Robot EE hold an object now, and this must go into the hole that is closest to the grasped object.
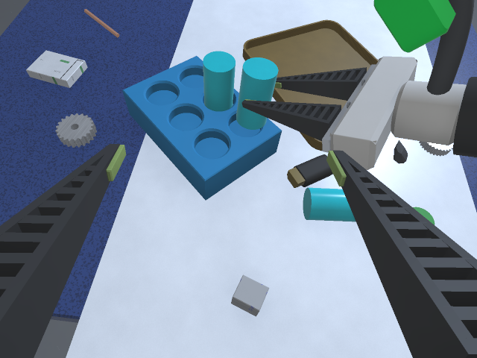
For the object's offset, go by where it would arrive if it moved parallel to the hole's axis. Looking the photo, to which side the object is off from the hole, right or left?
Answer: Right

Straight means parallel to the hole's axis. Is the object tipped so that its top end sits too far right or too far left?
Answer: right

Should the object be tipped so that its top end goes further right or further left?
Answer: left

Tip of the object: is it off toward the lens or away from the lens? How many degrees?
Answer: Toward the lens, 4°

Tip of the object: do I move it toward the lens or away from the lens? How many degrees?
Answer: Away from the lens, 4°

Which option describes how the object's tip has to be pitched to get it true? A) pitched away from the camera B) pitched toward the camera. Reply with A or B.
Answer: A
